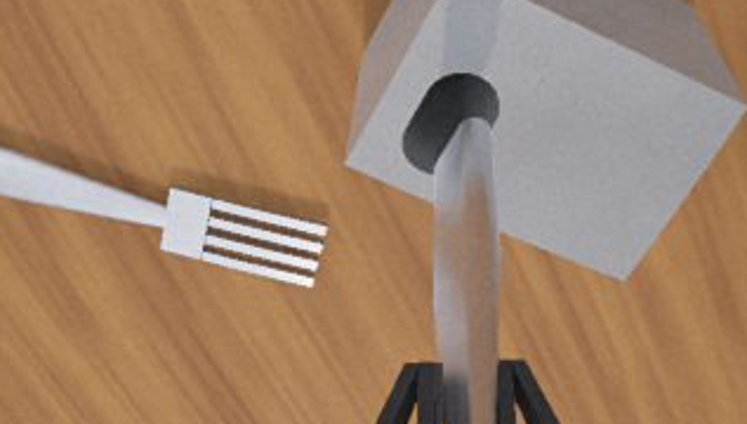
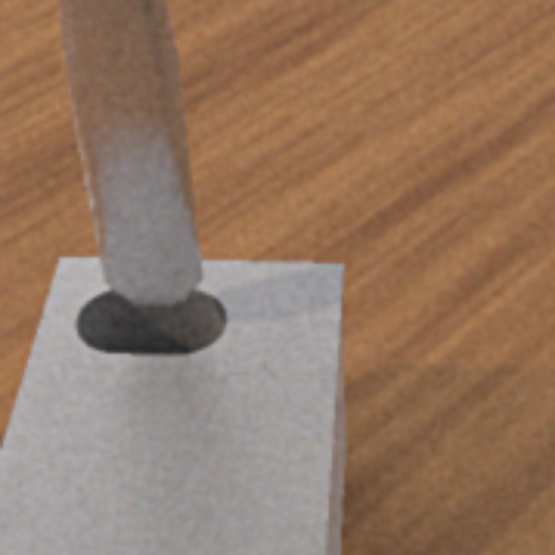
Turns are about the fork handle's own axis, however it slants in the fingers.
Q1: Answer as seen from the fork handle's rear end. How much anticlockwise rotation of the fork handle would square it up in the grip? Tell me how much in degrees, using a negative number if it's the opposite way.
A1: 29

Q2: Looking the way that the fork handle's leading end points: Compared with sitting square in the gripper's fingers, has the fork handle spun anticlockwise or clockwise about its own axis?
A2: clockwise

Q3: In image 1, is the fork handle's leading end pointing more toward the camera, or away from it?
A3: away
